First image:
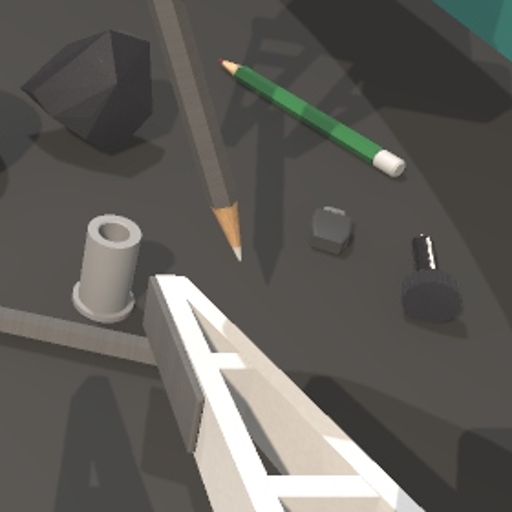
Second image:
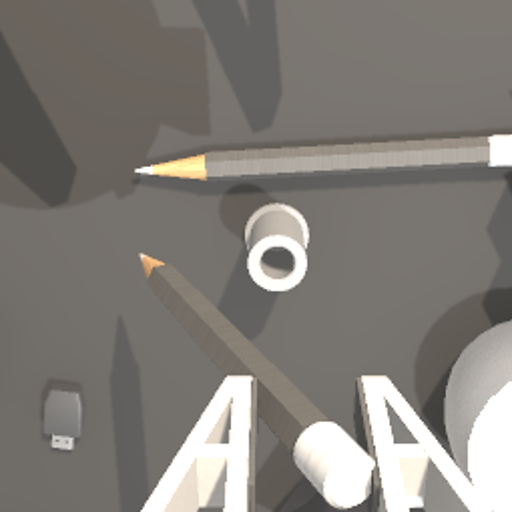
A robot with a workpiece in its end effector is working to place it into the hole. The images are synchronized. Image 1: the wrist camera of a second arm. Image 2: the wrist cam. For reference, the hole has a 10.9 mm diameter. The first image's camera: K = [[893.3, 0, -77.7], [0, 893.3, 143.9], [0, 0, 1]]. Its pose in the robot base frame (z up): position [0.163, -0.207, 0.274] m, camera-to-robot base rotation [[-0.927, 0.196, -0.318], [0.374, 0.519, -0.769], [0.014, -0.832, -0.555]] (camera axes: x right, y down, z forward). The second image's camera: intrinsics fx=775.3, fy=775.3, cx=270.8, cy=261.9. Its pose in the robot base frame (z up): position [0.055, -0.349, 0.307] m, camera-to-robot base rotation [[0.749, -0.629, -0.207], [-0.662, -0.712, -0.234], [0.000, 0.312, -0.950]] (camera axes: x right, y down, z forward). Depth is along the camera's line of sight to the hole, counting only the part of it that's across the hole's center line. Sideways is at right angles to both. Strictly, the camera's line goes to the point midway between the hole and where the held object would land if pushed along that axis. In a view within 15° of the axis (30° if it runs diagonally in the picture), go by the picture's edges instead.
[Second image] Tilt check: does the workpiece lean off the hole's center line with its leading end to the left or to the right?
Left
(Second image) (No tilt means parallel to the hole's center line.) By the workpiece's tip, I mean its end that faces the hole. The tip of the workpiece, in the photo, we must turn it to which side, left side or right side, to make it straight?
right
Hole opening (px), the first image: (114, 231)
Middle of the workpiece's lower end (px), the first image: (240, 259)
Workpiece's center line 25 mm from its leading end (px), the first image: (222, 198)
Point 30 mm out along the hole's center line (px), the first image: (126, 161)
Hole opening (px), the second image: (277, 263)
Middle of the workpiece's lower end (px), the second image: (141, 255)
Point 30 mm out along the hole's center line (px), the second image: (278, 297)
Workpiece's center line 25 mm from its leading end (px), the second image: (164, 280)
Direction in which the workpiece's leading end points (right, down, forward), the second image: [-0.41, -0.29, 0.87]
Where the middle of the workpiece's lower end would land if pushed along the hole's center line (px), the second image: (142, 252)
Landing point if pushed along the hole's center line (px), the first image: (238, 265)
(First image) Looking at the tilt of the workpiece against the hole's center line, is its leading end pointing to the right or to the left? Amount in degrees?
Right, 24.0°
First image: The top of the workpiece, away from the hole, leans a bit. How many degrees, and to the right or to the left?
24.0° to the left
